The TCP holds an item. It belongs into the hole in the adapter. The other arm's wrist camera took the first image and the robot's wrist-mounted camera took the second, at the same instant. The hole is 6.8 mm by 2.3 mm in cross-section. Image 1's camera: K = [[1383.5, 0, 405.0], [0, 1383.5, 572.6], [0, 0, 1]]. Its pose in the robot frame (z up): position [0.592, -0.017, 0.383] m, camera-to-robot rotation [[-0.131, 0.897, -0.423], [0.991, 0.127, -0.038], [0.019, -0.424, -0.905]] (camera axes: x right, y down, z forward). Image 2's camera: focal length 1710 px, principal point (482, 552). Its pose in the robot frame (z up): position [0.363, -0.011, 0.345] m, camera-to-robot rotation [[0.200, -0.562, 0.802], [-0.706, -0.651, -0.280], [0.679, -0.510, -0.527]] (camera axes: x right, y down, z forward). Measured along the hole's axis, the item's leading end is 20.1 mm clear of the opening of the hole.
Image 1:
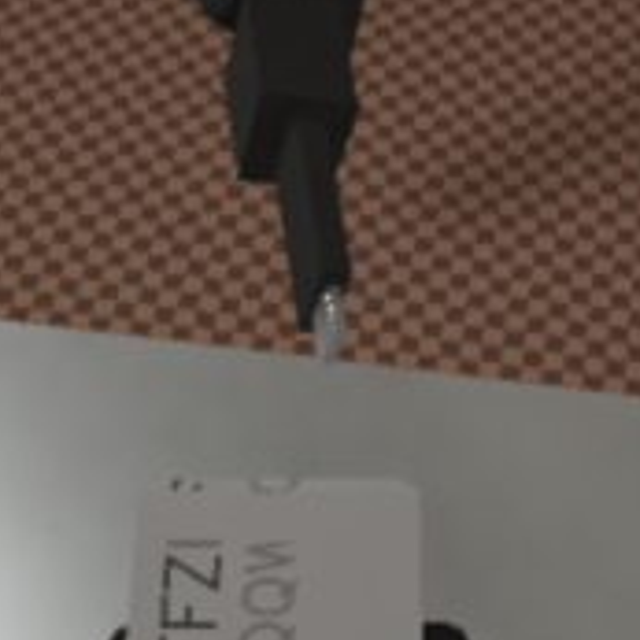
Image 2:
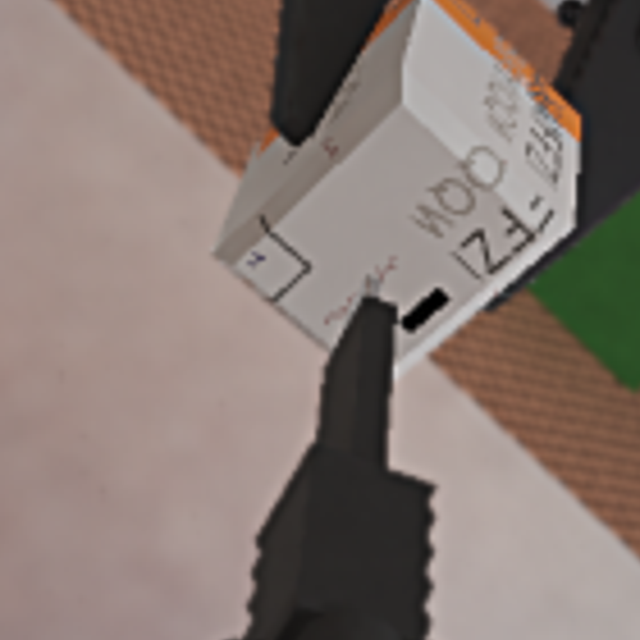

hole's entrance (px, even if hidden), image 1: (218, 548)
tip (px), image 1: (333, 348)
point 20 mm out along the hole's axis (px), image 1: (228, 381)
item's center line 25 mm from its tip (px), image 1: (302, 170)
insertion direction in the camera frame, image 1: [0.00, 0.92, -0.38]
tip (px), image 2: (363, 297)
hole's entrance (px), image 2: (424, 310)
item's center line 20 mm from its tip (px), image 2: (350, 438)
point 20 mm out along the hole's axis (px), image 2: (405, 408)
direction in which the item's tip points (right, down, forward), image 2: [0.01, -0.75, 0.67]
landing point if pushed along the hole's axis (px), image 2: (386, 204)
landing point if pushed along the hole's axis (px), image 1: (329, 521)
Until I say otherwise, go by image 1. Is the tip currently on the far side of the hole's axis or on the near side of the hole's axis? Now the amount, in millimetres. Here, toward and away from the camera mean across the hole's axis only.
near side, 8 mm
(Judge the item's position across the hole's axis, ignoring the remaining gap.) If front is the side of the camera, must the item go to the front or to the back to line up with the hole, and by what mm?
To the back, 8 mm.
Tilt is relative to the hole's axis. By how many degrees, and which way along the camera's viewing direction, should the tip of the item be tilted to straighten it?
6° away from the camera
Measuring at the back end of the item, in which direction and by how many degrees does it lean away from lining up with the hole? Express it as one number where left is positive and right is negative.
+9°
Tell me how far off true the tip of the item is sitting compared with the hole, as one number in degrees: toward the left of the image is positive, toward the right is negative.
-9°
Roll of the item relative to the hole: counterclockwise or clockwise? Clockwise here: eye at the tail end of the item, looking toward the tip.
counterclockwise
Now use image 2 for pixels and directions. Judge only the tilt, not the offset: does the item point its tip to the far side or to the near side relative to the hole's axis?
near side
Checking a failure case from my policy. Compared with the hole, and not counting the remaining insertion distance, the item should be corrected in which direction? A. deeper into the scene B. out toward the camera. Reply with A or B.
A
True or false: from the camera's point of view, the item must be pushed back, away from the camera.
True
